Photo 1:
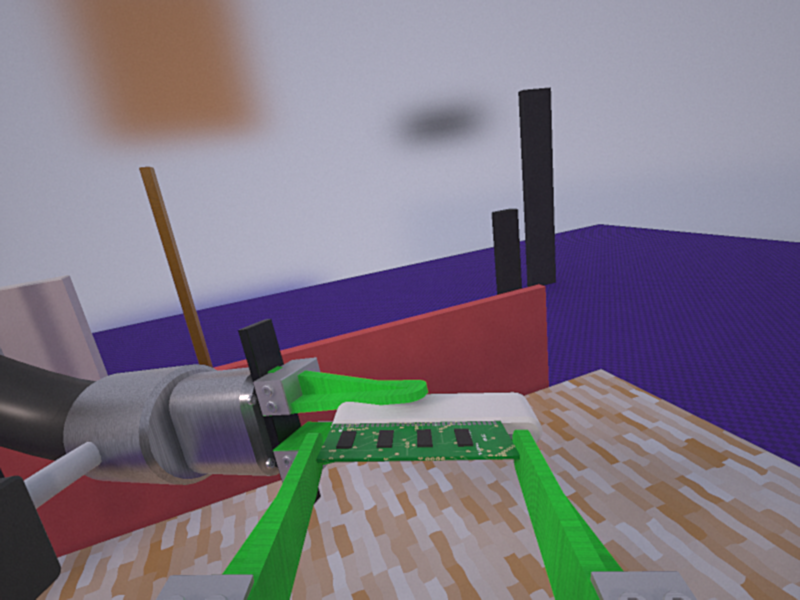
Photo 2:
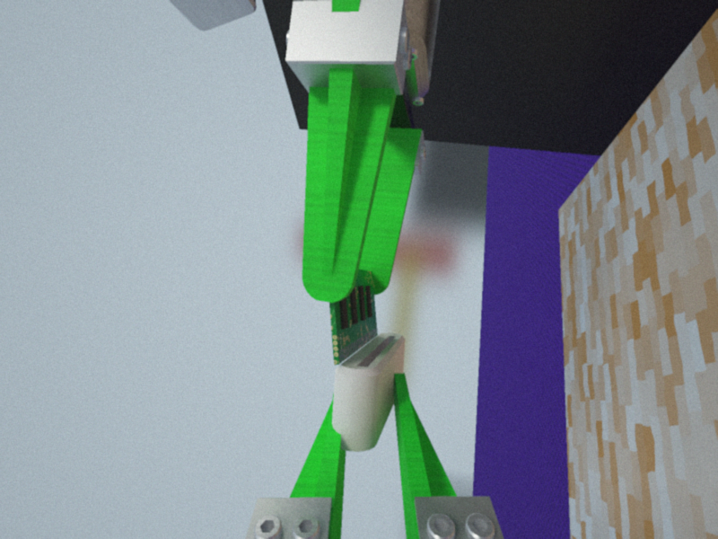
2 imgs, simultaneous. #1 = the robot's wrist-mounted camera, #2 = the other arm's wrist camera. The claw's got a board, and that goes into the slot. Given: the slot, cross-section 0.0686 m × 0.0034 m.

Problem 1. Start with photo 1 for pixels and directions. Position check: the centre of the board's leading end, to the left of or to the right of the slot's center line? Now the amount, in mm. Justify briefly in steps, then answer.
Leading end at (416, 423), slot at (427, 439)
Gap along the axis ≈ 0.3 mm
Pushed straight in, it lands at (416, 423)
Its miss has a component of 10.3 px to the left
Scale that way ≈ 2.49 px/mm
Offset = 10.3 / 2.49 = 4.1 mm
=> left, 4.1 mm
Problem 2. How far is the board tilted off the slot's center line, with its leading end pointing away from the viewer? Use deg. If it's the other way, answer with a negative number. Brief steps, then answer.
If it were straight, the board would be seen about 30° from end-on
It's seen about 21° from end-on
Its back end leans 30 - 21 = 9° toward the viewer, so its leading end points away from the viewer
=> 9
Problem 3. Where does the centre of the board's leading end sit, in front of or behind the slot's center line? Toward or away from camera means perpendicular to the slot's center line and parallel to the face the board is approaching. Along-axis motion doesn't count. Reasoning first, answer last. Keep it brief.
Photo 1: leading end at (416, 423), slot at (427, 439)
Photo 2: leading end at (360, 347), slot at (380, 347)
Let g be the gap along the axis, d the offset away from photo 1's camera, and s the offset to the right in photo 1
s ≈ -4.2 mm
In photo 1 it looks -6.0 mm out along the axis: 0.52 g + 0.85 d + 0.02 s = -6.0
In photo 2 it looks -0.2 mm out along the axis: 0.98 g - 0.02 d + 0.17 s = -0.2
Solving: g = 0.4 mm, d = -7.2 mm
=> in front
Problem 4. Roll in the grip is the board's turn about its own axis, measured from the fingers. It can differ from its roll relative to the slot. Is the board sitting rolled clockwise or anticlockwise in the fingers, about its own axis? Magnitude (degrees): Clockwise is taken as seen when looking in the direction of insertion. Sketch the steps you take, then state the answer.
Across its leading end, its midline runs from (336, 425) to (497, 422)
Square in the fingers, that would run from (336, 425) to (497, 422)
So it's rolled about 0°
=> 0 degrees
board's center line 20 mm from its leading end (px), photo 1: (417, 445)
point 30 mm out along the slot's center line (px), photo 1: (431, 488)
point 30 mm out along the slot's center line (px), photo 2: (385, 271)
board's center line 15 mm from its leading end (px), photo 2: (357, 308)
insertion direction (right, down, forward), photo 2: [-0.06, 1.00, -0.02]
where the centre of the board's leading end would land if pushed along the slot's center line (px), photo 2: (360, 347)
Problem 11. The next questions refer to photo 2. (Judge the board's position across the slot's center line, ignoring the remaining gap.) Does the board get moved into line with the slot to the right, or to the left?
right
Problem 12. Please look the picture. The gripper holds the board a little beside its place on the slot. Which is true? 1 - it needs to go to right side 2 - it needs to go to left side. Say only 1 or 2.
1
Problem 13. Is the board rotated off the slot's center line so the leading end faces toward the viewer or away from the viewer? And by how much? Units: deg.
toward, 2 degrees
